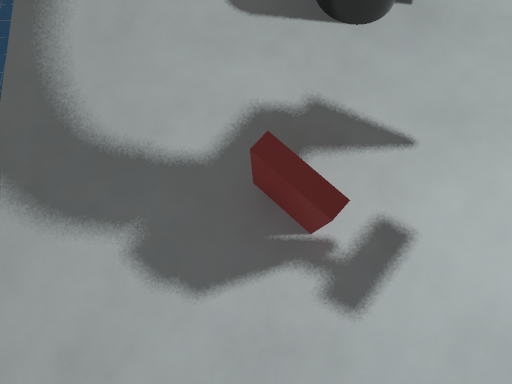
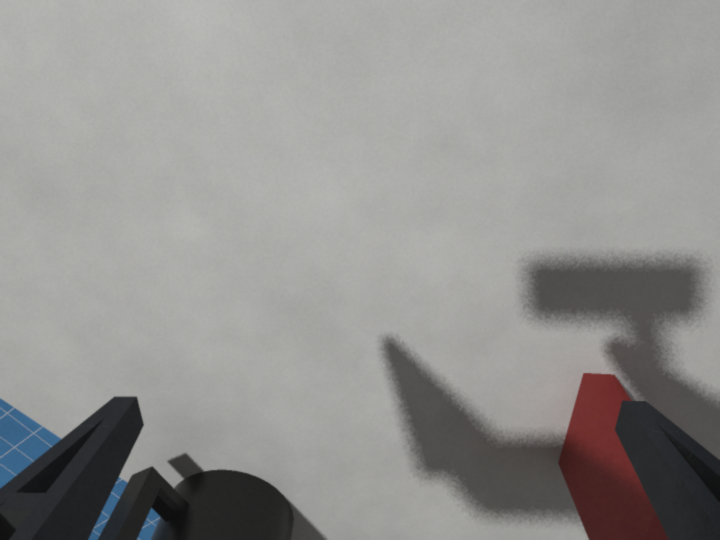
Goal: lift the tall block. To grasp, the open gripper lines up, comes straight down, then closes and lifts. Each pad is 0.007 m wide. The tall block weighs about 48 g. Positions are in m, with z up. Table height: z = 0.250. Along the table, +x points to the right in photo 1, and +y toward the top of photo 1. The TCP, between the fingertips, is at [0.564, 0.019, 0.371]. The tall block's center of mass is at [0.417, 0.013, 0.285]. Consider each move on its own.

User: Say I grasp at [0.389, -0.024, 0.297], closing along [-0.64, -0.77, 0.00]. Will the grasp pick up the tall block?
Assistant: No.

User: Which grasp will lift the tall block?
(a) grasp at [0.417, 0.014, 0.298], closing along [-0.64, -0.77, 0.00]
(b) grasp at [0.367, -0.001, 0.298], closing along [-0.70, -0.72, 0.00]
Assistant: (a)

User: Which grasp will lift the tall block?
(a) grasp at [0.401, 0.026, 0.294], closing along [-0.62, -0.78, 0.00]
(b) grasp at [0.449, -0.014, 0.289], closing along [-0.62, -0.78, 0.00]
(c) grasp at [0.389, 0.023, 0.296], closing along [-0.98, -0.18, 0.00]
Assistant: (a)

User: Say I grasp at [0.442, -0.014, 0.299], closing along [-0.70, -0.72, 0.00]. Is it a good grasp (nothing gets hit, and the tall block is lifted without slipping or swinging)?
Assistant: No

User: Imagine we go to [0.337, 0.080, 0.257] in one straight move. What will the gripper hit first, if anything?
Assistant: The tall block
